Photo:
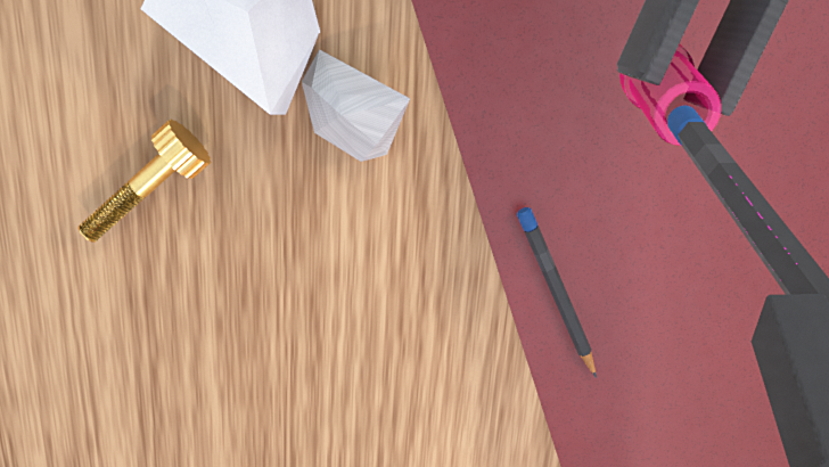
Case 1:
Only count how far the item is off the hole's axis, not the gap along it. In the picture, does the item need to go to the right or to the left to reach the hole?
It needs to go to the right.
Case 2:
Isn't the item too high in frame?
Yes
